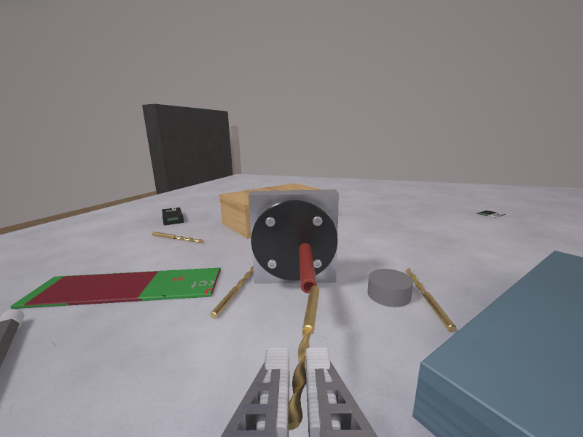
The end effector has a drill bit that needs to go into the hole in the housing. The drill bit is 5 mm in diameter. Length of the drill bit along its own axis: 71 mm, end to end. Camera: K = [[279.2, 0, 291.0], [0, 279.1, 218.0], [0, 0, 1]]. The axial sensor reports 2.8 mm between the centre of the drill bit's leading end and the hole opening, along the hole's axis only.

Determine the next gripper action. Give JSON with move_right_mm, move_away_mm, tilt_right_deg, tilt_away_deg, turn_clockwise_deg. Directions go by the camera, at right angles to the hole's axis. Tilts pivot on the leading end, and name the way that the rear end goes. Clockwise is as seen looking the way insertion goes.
{"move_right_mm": -2.9, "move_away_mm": -0.2, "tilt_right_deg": 9, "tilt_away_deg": 1, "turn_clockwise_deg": 0}
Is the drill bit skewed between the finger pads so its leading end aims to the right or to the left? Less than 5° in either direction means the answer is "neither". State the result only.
right
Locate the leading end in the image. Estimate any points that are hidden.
(314, 289)
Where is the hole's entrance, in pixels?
(308, 286)
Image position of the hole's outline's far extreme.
(309, 291)
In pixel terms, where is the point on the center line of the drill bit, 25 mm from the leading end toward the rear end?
(309, 320)
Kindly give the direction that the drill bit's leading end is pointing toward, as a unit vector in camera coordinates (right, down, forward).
[0.16, -0.29, 0.94]
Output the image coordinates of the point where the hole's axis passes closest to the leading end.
(309, 289)
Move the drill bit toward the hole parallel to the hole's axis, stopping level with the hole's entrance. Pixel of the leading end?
(314, 286)
